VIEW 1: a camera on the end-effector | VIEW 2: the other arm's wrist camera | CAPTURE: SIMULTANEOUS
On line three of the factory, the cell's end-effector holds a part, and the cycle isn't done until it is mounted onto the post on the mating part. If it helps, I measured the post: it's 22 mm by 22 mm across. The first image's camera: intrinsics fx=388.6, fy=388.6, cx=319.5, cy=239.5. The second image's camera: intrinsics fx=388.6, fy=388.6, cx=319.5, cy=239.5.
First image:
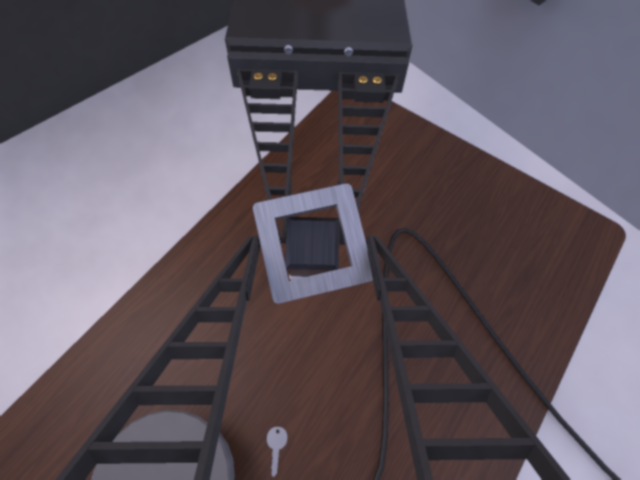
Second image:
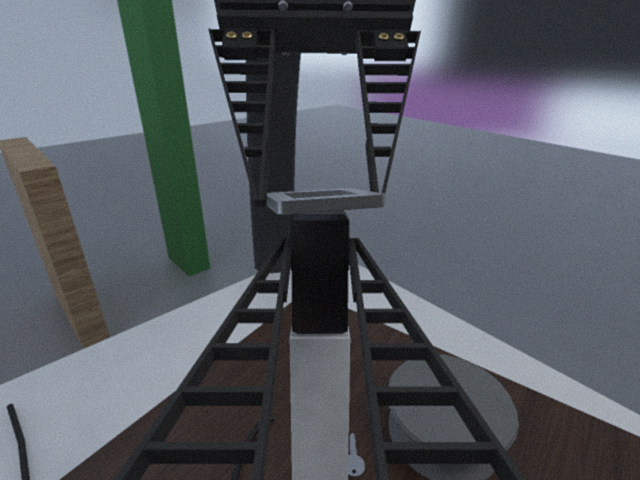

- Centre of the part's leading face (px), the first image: [312, 243]
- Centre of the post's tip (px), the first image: [312, 242]
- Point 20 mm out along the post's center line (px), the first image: [312, 233]
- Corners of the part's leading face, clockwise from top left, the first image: [253, 206], [348, 186], [373, 280], [274, 304]
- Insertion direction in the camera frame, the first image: [-0.02, 0.16, 0.99]
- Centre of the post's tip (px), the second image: [319, 211]
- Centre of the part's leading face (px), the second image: [319, 205]
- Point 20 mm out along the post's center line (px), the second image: [319, 159]
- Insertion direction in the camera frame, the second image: [0.00, 0.98, 0.20]
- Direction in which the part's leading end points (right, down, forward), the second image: [0.04, 0.98, 0.20]
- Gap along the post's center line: 0.0022 m
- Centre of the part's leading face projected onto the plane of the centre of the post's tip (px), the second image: [319, 210]
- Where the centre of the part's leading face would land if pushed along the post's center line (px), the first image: [312, 244]

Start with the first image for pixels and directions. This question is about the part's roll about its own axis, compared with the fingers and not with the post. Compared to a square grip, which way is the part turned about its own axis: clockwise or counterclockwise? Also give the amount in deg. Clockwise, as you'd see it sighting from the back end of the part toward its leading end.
Counterclockwise, 13°

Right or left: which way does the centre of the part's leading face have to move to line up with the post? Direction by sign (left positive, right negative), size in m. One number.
0.0001

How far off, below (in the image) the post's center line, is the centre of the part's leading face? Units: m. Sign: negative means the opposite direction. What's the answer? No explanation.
0.0008

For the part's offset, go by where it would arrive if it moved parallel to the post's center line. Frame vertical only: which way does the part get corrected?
Toward the top

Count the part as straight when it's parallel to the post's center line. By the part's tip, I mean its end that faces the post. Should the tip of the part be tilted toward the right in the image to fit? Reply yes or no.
yes

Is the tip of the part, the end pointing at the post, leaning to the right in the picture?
No

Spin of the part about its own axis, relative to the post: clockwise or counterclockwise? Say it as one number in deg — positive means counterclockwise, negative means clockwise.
15
